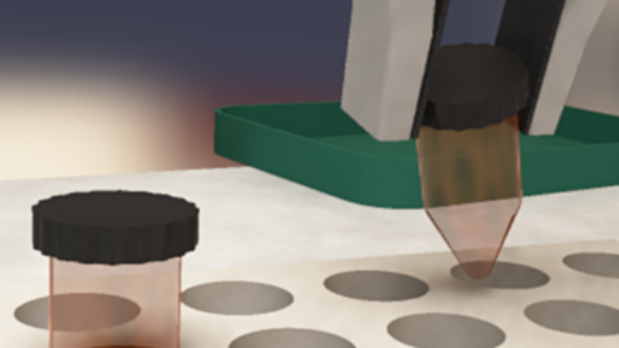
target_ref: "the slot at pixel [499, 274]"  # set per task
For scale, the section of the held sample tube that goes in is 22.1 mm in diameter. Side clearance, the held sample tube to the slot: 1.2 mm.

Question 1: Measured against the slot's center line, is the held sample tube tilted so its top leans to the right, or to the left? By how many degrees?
7° left
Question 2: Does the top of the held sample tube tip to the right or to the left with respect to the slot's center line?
Left
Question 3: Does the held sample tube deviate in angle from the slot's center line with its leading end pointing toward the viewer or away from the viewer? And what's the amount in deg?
22° away
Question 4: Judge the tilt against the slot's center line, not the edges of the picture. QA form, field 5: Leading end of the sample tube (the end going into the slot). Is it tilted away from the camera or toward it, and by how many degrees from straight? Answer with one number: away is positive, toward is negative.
22°
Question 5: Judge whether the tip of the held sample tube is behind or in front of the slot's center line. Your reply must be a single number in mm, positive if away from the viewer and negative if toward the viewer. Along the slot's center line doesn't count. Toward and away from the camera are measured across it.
-12
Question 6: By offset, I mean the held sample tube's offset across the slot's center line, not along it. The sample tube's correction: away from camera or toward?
Away from the camera.
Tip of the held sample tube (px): (478, 271)
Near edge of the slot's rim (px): (499, 288)
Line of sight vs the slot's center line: 74°
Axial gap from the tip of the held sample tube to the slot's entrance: 4 mm
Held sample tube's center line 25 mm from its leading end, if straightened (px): (487, 167)
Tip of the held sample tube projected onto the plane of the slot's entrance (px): (477, 286)
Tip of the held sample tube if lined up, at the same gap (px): (501, 260)
